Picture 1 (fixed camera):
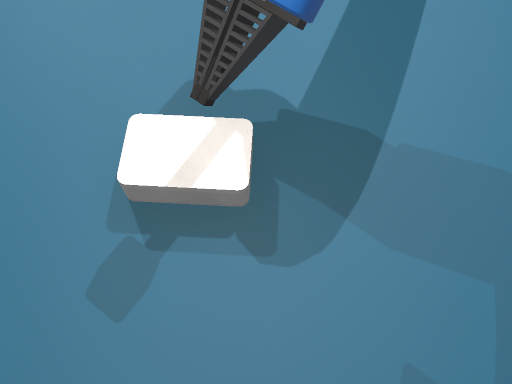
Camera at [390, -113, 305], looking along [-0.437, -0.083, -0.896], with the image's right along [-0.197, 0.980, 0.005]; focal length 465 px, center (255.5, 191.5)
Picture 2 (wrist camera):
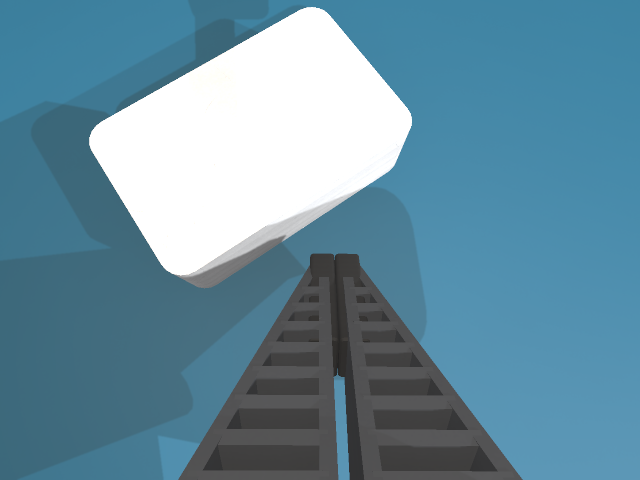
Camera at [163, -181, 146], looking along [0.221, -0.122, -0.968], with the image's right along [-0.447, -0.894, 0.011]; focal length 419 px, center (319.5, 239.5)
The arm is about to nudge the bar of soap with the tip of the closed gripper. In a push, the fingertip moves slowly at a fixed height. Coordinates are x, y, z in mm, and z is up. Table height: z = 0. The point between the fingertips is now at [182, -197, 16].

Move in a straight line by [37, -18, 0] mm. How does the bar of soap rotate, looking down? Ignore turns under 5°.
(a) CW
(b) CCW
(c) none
b

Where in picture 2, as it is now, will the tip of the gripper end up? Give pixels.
[330, 149]

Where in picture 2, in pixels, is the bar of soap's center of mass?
[257, 148]

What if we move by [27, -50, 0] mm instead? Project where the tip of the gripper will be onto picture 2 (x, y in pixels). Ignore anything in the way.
[428, 136]

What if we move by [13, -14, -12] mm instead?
[352, 227]

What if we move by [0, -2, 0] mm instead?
[338, 268]
